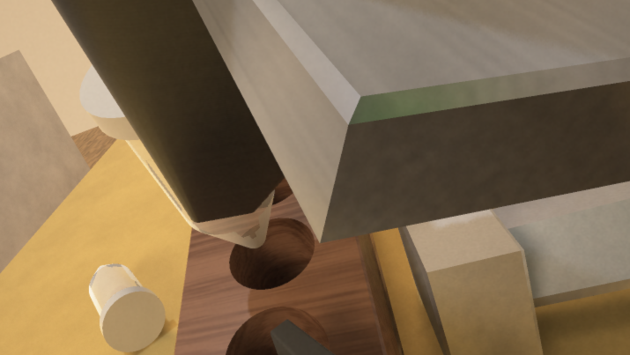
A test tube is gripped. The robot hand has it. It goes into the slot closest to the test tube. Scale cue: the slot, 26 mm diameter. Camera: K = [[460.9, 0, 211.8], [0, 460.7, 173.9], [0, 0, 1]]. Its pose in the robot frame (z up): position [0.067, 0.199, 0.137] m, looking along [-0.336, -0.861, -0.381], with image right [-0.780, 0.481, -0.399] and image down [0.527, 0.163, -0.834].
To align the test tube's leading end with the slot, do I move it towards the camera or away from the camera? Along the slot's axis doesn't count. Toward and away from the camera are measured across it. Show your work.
Tip at (255, 238), slot at (270, 251)
Gap along the axis ≈ 10.0 mm
Pushed straight in, it lands at (268, 261)
Its miss has a component of 7.8 px towards the camera
Scale that way ≈ 2.56 px/mm
Offset = 7.8 / 2.56 = 3.0 mm
Answer: Away
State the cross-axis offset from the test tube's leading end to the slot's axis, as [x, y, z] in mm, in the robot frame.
[-2.9, -2.1, 0.7]
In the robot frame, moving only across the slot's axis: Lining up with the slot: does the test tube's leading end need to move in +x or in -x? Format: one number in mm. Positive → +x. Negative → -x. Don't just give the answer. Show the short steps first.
Move right ≈ 2.0 mm, along [-0.93, 0.36, 0.07]
Move away from the camera ≈ 3.0 mm, along [-0.34, -0.92, 0.19]
x: 2.0 × -0.93 + 3.0 × -0.34 = -2.9 mm
Answer: -2.9
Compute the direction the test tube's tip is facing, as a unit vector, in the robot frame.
[-0.20, -0.31, -0.93]
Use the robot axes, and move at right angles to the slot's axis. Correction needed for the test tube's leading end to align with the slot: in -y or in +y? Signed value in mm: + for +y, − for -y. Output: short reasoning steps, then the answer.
Move right ≈ 2.0 mm, along [-0.93, 0.36, 0.07]
Move away from the camera ≈ 3.0 mm, along [-0.34, -0.92, 0.19]
y: 2.0 × 0.36 + 3.0 × -0.92 = -2.0 mm
Answer: -2.0
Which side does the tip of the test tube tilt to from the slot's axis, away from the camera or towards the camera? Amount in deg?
10° away
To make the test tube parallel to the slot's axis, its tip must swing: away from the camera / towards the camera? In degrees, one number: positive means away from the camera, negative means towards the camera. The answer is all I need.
-10
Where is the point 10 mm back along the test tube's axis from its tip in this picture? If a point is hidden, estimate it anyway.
(242, 218)
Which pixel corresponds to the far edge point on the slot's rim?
(255, 225)
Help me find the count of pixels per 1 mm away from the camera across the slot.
2.5
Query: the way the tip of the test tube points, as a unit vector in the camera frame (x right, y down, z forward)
[0.38, 0.62, 0.69]
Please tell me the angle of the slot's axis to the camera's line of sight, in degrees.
45
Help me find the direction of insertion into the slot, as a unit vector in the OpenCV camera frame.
[0.42, 0.72, 0.55]
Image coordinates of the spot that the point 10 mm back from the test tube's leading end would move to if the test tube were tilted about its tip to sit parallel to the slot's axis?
(240, 213)
